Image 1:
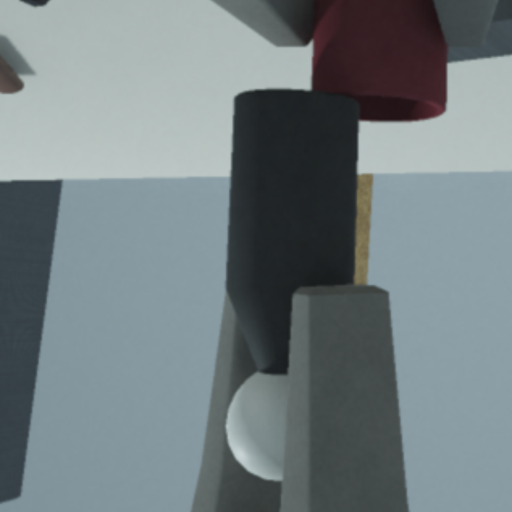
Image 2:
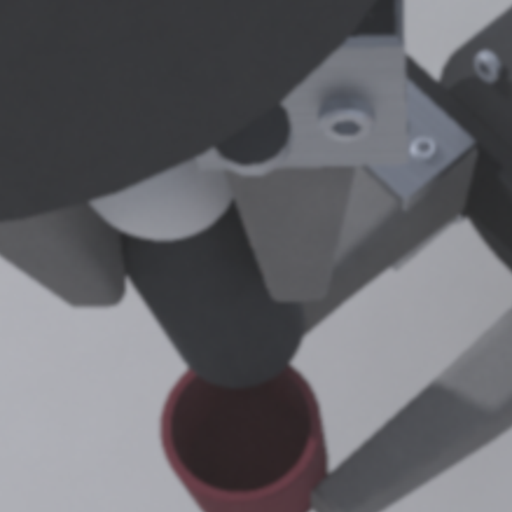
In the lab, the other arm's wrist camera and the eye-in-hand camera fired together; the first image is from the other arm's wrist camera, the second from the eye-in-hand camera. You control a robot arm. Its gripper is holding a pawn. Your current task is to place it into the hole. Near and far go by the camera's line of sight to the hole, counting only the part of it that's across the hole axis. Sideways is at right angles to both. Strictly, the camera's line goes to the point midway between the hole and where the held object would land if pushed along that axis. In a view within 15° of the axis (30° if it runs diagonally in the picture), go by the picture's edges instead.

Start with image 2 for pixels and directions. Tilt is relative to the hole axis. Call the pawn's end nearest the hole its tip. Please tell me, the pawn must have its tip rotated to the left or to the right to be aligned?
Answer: To the left.
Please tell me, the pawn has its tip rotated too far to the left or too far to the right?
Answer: Too far to the right.
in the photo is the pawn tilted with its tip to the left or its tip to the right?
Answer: right
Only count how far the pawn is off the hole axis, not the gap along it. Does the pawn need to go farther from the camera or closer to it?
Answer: Closer to the camera, by 15 mm.
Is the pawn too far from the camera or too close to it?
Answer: Too far from the camera, by 15 mm.
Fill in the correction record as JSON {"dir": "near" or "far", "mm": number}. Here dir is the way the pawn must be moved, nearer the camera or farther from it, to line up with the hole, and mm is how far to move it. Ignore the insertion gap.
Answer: {"dir": "near", "mm": 15}
